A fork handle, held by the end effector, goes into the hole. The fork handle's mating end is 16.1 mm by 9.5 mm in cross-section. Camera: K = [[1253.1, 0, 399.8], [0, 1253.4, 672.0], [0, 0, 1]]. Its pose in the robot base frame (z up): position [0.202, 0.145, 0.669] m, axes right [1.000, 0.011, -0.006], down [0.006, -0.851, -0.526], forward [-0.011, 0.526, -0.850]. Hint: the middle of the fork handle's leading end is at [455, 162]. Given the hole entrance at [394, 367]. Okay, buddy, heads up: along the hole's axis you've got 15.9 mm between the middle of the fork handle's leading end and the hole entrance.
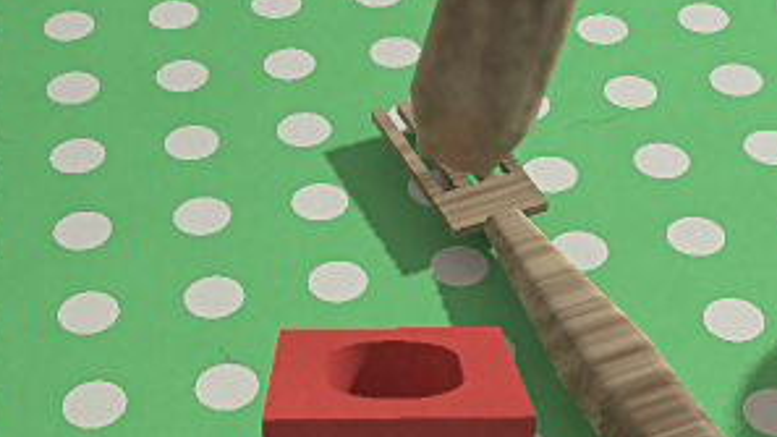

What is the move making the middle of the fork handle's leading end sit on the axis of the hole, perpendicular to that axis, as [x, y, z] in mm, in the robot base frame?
[-4.8, -1.3, 0.7]
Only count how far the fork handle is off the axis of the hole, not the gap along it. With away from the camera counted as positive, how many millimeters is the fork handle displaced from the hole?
1 mm
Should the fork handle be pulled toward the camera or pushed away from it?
pulled
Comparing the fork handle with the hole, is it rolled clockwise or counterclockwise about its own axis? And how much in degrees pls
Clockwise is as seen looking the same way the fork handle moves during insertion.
11 degrees clockwise
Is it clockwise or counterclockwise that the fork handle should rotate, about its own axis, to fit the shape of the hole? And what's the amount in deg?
11 degrees counterclockwise
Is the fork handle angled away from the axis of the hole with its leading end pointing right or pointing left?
left
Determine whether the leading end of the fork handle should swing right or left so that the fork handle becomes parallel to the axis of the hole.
right
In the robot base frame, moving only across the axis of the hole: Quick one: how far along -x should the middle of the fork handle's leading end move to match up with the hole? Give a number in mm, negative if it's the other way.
5
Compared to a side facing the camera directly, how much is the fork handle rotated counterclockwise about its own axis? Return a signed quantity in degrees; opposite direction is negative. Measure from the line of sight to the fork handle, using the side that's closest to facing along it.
-4
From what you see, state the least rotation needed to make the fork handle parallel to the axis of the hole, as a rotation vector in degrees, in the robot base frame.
[1, -17, 9]
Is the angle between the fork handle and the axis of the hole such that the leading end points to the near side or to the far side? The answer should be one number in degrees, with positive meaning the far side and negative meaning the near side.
-1
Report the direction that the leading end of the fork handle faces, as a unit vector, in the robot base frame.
[-0.32, -0.47, -0.82]
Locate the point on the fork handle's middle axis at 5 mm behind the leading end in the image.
[477, 96]
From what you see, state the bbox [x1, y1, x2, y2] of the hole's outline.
[325, 340, 464, 399]
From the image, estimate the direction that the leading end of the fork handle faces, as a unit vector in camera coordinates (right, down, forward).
[-0.32, 0.83, 0.45]
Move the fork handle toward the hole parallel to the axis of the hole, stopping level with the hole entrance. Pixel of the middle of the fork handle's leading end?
[451, 363]
